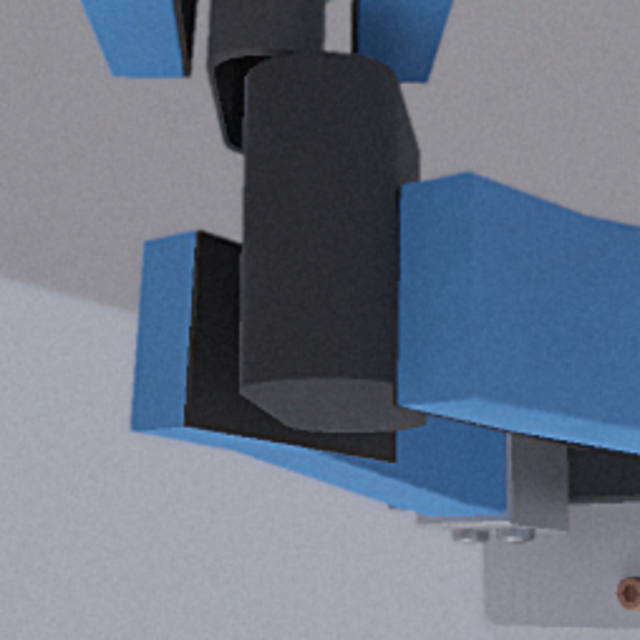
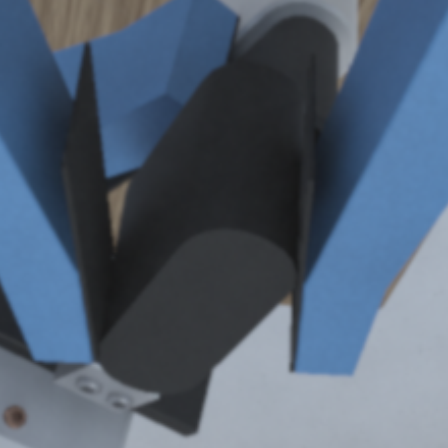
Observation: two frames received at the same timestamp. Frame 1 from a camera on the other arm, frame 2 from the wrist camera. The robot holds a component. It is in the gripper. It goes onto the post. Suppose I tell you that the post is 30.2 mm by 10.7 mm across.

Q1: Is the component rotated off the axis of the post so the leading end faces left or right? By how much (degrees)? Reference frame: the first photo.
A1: 1.4° left

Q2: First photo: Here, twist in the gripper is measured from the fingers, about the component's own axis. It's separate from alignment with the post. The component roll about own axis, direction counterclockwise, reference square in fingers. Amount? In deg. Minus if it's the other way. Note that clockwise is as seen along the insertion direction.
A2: -30.0

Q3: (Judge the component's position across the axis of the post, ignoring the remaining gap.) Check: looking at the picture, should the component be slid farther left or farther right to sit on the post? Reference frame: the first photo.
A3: Farther left

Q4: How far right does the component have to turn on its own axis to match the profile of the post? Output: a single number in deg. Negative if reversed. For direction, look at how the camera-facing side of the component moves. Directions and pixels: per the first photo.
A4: 9.2

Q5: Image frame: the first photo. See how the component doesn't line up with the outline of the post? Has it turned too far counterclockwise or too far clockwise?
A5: counterclockwise

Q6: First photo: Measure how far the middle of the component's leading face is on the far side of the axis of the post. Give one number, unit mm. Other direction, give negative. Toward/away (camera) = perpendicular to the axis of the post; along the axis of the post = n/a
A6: 0.2

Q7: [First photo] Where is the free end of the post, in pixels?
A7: [268, 109]

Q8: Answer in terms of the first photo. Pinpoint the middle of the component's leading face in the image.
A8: [339, 117]

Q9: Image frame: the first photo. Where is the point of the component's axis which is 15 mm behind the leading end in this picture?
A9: [339, 264]

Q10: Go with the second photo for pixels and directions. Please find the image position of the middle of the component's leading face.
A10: [211, 155]

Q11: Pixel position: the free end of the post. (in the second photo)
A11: [249, 180]

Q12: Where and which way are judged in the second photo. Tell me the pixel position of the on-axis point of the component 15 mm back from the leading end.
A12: [201, 236]

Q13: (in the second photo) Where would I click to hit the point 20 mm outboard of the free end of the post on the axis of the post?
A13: [241, 291]

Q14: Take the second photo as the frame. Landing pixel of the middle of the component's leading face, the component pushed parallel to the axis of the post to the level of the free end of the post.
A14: [211, 152]

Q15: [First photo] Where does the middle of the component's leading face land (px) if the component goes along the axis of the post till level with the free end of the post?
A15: [339, 112]

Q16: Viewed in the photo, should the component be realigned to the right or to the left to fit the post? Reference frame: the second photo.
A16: Right
